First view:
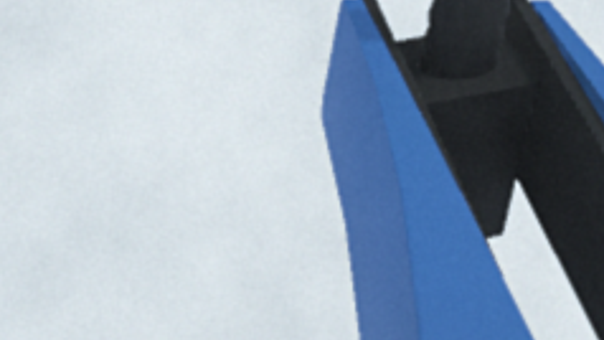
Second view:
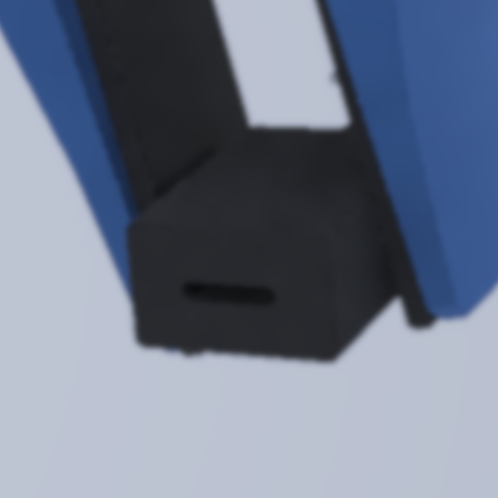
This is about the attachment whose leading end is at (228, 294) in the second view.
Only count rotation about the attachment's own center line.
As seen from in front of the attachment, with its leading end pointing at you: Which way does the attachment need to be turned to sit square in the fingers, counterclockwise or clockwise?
Counterclockwise
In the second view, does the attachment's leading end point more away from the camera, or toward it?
Toward
